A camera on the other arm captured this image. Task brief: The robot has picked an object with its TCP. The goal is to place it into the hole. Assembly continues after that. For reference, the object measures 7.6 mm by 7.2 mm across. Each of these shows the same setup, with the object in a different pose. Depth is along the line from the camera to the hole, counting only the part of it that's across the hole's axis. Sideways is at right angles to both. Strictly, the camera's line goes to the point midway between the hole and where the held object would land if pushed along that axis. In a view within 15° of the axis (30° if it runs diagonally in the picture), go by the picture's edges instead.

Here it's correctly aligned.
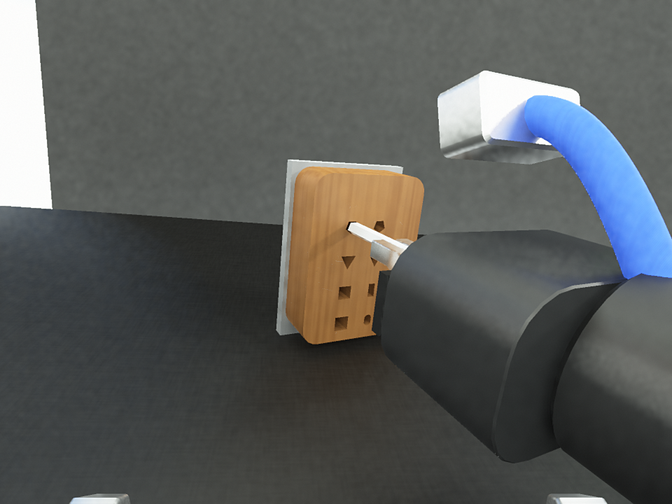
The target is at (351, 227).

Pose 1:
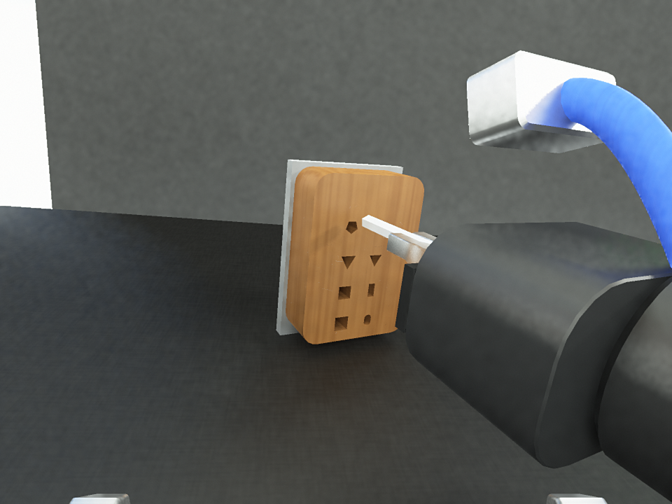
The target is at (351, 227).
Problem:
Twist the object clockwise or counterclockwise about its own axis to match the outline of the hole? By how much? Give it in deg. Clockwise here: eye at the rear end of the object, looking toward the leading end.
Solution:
Clockwise, 27.2 degrees
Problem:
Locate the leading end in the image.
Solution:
(366, 221)
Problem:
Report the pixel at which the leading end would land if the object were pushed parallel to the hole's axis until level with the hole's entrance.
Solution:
(357, 217)
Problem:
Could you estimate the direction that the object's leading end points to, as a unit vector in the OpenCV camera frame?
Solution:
[-0.46, -0.29, 0.84]

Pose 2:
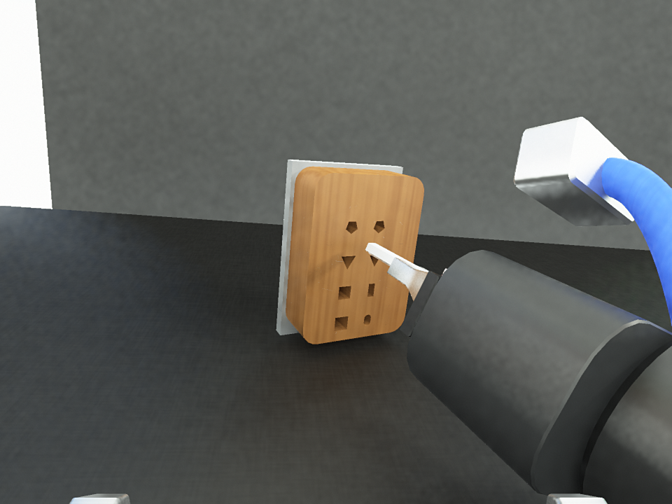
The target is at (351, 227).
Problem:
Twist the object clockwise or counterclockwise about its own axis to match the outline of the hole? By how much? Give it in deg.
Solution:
Counterclockwise, 3.3 degrees
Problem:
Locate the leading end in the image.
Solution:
(370, 248)
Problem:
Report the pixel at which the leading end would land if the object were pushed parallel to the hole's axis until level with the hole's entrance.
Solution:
(361, 242)
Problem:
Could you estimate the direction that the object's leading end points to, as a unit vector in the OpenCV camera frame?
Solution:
[-0.43, -0.29, 0.85]

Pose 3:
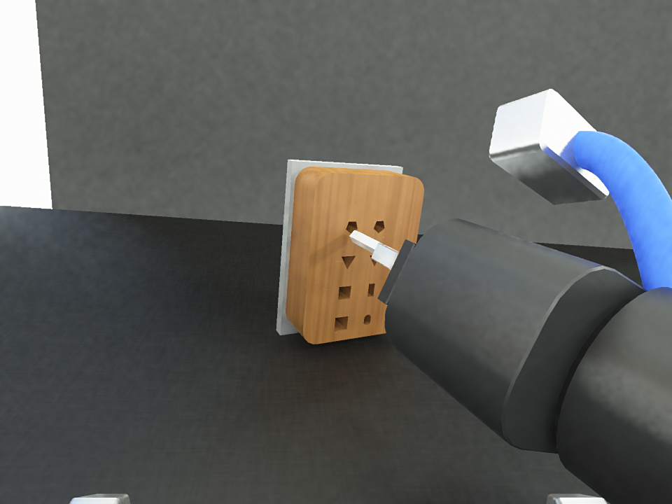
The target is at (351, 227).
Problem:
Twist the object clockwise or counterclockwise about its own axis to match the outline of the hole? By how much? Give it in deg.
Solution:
Counterclockwise, 21.4 degrees
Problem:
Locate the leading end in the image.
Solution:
(355, 236)
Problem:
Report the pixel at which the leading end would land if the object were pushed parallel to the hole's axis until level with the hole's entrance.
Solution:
(351, 234)
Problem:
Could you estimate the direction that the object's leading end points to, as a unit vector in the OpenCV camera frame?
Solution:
[-0.46, -0.29, 0.84]

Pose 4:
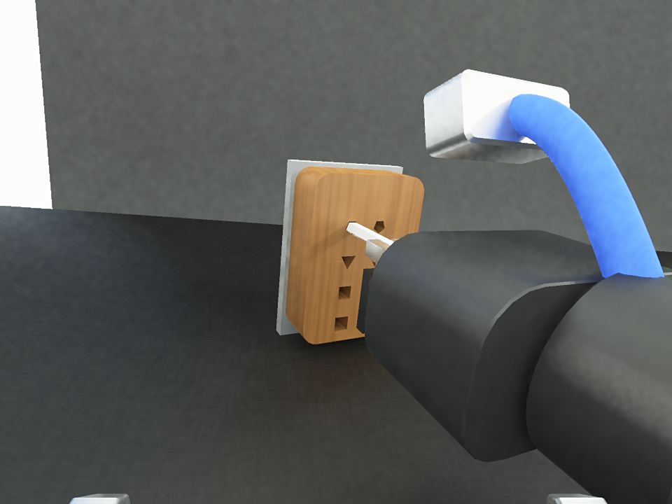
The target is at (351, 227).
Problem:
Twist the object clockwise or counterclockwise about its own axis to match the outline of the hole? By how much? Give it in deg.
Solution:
0.0 degrees
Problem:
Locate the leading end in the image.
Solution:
(352, 227)
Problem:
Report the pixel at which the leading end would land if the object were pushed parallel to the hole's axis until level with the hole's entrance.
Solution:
(351, 227)
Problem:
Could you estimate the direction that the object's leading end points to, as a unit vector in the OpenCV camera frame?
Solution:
[-0.42, -0.29, 0.86]

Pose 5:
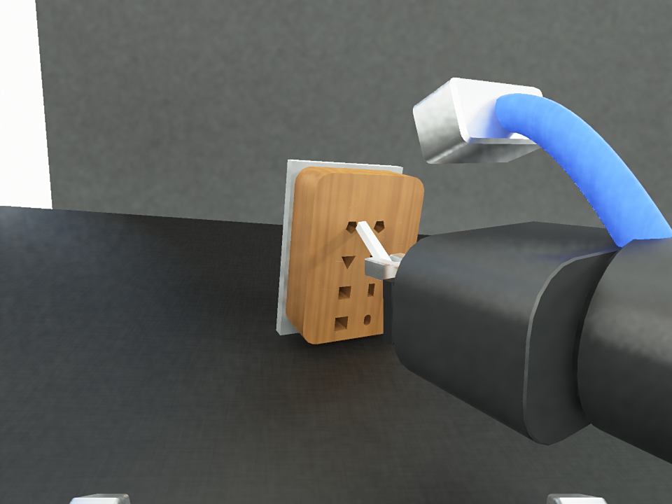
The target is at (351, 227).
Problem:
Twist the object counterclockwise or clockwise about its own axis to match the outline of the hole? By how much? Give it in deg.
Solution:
Clockwise, 10.8 degrees
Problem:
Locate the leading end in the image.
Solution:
(361, 226)
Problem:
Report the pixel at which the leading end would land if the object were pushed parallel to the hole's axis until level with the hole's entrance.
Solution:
(359, 225)
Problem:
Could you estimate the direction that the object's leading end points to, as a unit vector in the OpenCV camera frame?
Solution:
[-0.29, -0.56, 0.77]

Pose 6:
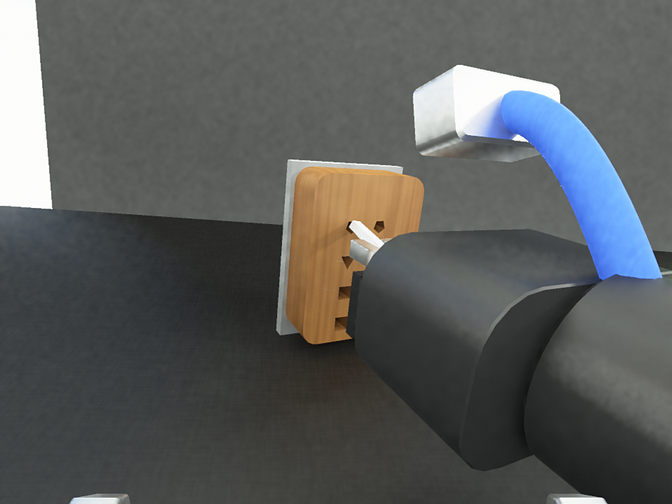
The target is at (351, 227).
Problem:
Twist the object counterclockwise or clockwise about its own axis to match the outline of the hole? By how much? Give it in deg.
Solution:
Counterclockwise, 6.6 degrees
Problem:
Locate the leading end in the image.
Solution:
(355, 226)
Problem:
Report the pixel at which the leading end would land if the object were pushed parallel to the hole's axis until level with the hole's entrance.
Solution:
(353, 225)
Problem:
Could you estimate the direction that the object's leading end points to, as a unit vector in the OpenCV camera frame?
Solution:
[-0.23, -0.31, 0.92]

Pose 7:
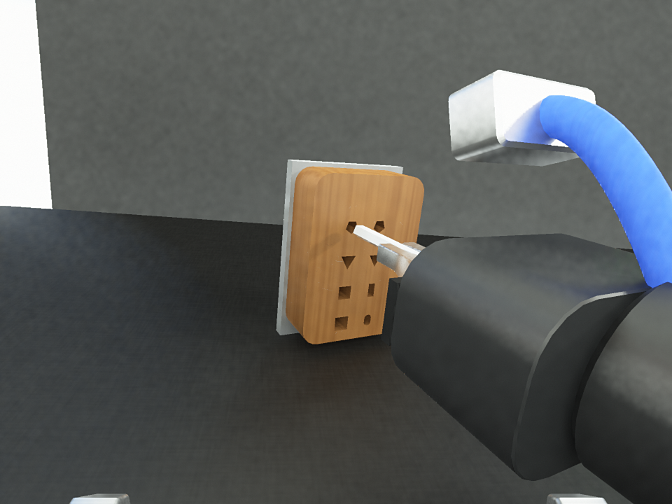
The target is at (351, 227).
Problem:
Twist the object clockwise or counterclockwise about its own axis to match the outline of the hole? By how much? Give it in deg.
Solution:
0.0 degrees
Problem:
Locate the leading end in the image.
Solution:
(358, 230)
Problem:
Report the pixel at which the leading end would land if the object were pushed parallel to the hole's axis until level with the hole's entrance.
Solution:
(351, 227)
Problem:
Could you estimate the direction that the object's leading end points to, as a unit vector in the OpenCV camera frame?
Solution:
[-0.46, -0.29, 0.84]
